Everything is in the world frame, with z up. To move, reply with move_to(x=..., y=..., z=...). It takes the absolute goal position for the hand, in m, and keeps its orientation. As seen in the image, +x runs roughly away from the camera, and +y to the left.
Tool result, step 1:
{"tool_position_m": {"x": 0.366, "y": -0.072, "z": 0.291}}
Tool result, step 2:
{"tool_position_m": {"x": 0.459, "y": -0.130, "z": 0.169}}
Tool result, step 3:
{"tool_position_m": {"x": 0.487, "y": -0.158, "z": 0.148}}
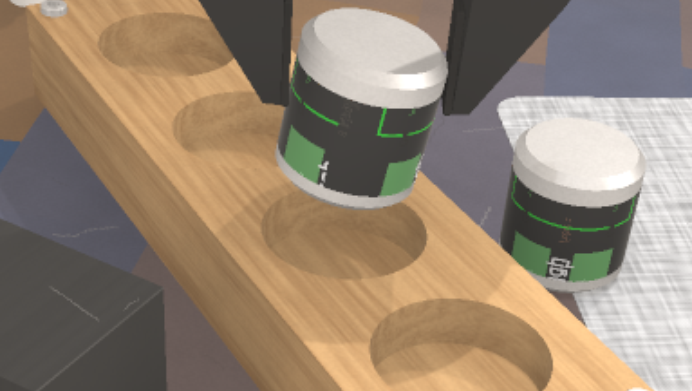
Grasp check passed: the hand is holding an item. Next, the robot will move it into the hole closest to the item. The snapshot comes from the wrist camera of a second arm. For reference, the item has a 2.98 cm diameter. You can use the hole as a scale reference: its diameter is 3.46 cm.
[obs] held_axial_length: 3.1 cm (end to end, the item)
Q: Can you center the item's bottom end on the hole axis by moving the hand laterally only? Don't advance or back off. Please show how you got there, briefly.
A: Now at {"x": 0.487, "y": -0.158, "z": 0.148}
Move by {"x": -0.011, "y": -0.001, "z": 0.000}
x: 0.487 - 0.011 = 0.476
y: -0.158 - 0.001 = -0.159
z: 0.148 + 0.000 = 0.148
Final answer: move_to(x=0.476, y=-0.159, z=0.148)
